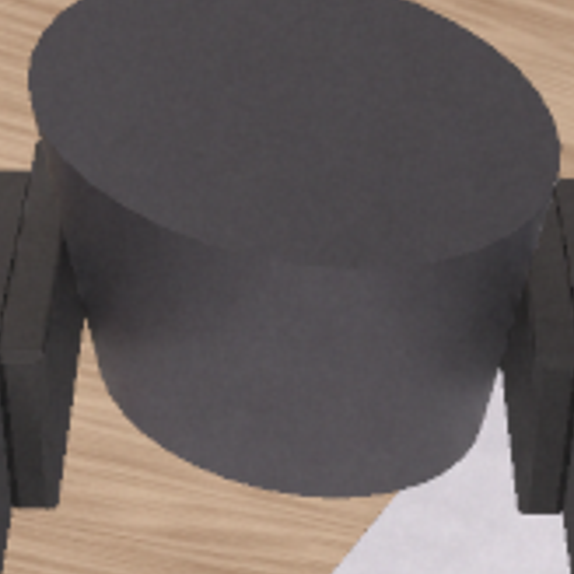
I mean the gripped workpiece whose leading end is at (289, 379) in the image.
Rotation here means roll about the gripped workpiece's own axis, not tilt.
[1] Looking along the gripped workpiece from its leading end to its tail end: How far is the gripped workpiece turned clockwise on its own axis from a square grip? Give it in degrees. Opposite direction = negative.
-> -13

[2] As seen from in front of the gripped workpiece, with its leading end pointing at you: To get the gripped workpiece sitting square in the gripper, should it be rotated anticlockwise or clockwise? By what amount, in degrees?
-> 13° clockwise

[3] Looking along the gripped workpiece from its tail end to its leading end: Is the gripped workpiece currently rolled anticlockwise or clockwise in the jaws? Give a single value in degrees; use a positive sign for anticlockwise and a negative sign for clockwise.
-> -13

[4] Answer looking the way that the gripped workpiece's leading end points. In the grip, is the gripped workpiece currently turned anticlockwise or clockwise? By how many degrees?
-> 13° clockwise
